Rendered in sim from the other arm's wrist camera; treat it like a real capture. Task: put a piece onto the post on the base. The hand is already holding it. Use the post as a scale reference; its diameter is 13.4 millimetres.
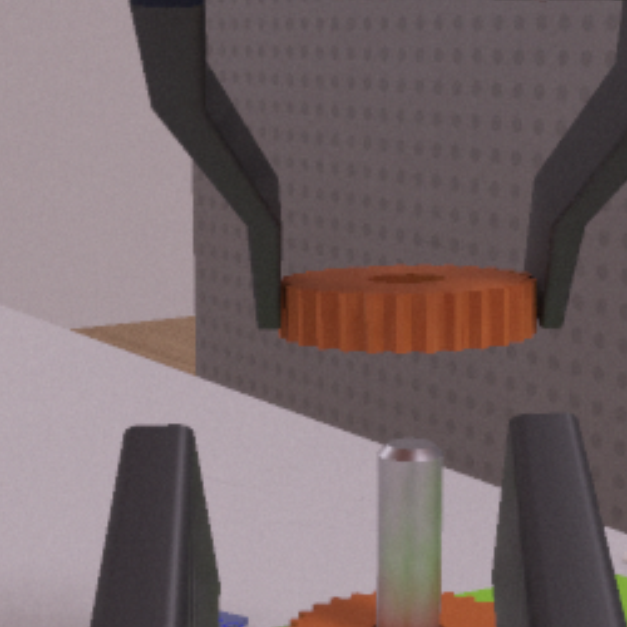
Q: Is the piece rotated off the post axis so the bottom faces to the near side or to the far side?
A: Near side
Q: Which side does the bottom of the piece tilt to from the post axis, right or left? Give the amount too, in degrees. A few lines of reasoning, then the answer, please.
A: Bottom at (407, 332)
10 mm back along its center line: (406, 283)
If it were straight, that would be at (407, 283)
The difference has a component of 0.9 px left
At about 5.01 px/mm, that's 0.9 / 5.01 = 0.2 mm
Its top leans asin(0.2 / 10) = 1° that way, so its bottom points right
Answer: Right, 1°
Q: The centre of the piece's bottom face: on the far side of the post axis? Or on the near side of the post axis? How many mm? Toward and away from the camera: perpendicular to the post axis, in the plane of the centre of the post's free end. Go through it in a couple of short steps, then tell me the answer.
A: Bottom at (407, 332), post at (410, 443)
Gap along the axis ≈ 22.9 mm
Pushed straight on, it lands at (406, 443)
Its miss has a component of 0.6 px to the far side
Scale that way ≈ 1.23 px/mm
Offset = 0.6 / 1.23 = 0.5 mm
Answer: Far side, 0.5 mm
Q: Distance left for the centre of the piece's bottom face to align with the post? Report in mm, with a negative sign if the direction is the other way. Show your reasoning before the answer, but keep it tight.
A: Bottom at (407, 332), post at (410, 443)
Gap along the axis ≈ 22.9 mm
Pushed straight on, it lands at (406, 443)
Its miss has a component of 4.2 px left
Scale that way ≈ 4.9 px/mm
Offset = 4.2 / 4.9 = 0.9 mm
Answer: -0.9
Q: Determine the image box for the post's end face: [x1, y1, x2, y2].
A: [387, 438, 433, 449]
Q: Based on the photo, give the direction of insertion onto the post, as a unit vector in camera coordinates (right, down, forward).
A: [0.00, 0.97, 0.23]
